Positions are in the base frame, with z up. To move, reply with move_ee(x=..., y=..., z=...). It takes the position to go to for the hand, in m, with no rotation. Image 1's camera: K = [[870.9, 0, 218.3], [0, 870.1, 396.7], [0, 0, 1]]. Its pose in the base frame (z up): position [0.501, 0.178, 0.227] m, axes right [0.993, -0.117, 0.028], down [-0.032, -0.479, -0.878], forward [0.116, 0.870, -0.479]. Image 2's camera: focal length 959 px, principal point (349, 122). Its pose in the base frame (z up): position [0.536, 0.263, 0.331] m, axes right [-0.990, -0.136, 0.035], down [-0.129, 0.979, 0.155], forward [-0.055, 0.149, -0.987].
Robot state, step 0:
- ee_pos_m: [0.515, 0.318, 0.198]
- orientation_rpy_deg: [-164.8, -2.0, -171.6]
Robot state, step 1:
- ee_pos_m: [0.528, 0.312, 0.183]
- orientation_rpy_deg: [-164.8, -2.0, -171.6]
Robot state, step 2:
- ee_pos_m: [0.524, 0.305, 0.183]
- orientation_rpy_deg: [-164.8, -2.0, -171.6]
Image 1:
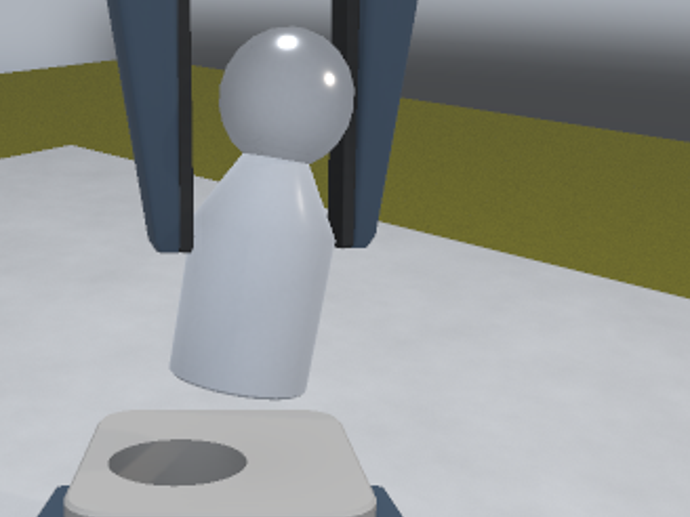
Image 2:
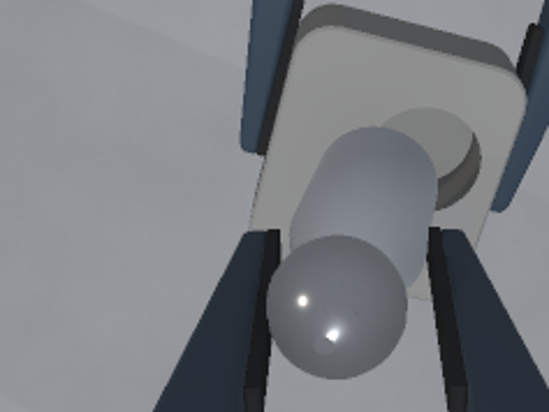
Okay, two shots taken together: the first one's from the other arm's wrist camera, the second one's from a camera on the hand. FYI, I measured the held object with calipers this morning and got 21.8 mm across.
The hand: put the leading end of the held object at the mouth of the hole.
move_ee(x=0.514, y=0.302, z=0.170)

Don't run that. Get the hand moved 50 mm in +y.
move_ee(x=0.524, y=0.355, z=0.183)
